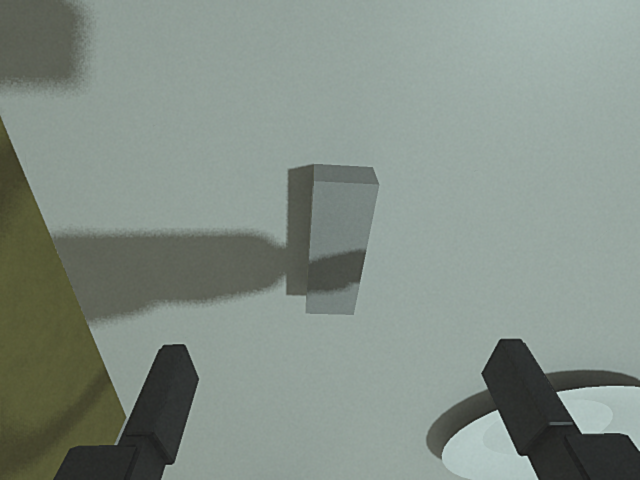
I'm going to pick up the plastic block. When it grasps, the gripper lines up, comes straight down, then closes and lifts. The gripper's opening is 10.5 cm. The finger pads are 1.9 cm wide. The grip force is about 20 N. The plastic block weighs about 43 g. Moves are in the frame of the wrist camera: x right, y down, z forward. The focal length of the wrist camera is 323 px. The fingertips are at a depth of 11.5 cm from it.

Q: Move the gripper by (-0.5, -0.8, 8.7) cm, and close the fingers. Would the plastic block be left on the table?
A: No.
